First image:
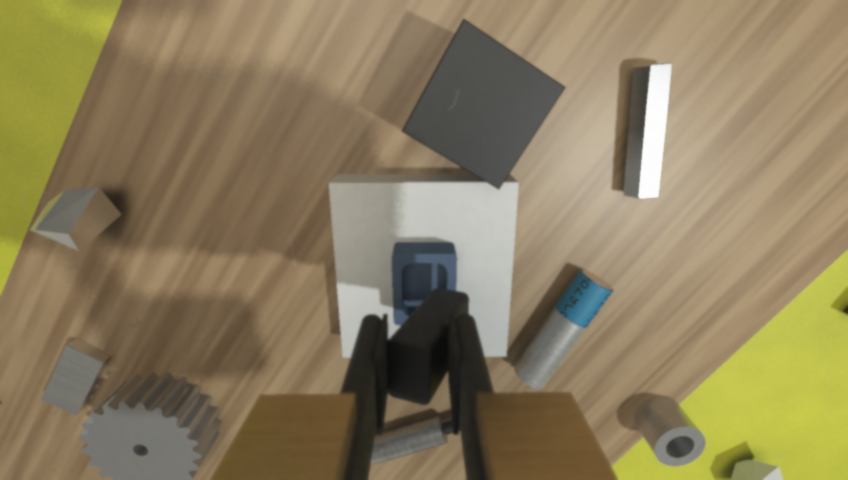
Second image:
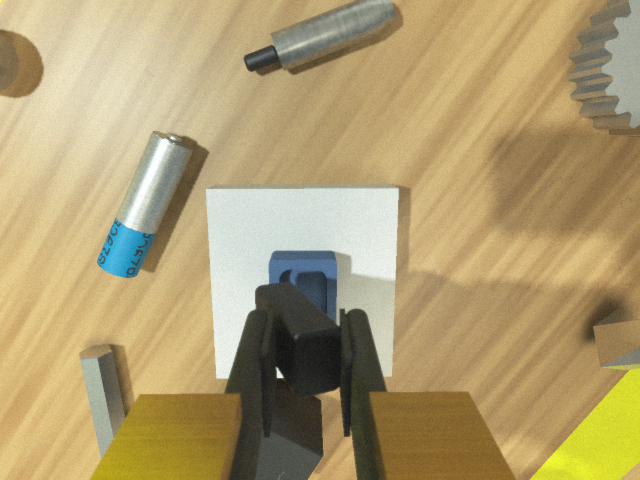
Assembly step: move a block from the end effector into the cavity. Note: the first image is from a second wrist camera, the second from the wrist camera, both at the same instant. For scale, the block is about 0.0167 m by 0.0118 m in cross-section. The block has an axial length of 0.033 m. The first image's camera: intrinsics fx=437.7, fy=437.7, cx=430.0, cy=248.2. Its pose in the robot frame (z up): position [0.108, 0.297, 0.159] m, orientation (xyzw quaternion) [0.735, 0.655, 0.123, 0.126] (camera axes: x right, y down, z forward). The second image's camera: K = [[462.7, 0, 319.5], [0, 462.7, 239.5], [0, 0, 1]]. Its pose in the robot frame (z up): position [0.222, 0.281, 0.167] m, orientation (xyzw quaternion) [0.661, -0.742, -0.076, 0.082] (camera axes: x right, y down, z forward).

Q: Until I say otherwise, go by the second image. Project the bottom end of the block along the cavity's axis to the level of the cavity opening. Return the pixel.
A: [278, 294]

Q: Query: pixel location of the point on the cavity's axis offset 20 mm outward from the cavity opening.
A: [302, 324]

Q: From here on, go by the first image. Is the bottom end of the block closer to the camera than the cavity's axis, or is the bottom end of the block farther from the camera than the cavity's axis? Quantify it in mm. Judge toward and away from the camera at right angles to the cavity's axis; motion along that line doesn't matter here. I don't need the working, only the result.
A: farther, 2.1 mm

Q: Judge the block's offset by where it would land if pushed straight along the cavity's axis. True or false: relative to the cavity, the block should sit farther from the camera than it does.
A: False

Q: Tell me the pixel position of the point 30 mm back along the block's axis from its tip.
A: [412, 366]

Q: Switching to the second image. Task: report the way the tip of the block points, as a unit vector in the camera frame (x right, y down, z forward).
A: [-0.39, -0.23, 0.89]

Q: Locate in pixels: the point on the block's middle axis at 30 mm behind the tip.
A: [313, 356]

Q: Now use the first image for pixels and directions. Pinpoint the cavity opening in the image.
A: [424, 290]

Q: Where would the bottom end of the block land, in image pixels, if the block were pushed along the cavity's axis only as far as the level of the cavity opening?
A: [448, 295]

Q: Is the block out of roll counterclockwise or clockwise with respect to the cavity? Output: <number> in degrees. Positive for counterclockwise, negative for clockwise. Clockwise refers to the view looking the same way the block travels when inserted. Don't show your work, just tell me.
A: 0

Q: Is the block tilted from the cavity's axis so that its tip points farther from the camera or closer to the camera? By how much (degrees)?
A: farther, 3 degrees

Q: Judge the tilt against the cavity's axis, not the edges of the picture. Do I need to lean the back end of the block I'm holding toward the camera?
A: No.

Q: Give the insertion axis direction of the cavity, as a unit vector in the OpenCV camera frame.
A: [-0.01, -0.35, 0.94]

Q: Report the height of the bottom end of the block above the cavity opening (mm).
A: 13.1 mm

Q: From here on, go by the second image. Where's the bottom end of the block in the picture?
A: [274, 310]

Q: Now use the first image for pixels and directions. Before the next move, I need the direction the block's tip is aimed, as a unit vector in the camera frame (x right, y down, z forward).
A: [0.35, -0.30, 0.89]

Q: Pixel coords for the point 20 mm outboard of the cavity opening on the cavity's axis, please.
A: [424, 320]

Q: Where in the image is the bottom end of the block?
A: [450, 314]

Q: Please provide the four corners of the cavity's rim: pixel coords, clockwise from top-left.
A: [401, 263], [447, 262], [446, 317], [402, 317]

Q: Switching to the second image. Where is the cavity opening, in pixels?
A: [303, 299]

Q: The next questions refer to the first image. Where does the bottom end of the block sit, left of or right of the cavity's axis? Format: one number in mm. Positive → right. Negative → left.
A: +7.9

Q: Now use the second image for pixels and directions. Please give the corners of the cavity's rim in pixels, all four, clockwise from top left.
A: [278, 269], [326, 269], [326, 328], [280, 328]

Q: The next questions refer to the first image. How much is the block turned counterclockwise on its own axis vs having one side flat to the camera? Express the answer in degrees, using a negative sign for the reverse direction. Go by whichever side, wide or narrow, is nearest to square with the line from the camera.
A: +30

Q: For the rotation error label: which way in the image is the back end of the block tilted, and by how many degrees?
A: Left, 21°

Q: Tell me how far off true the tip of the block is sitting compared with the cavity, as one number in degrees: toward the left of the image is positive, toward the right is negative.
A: -21°

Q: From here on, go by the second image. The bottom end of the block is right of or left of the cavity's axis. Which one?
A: left
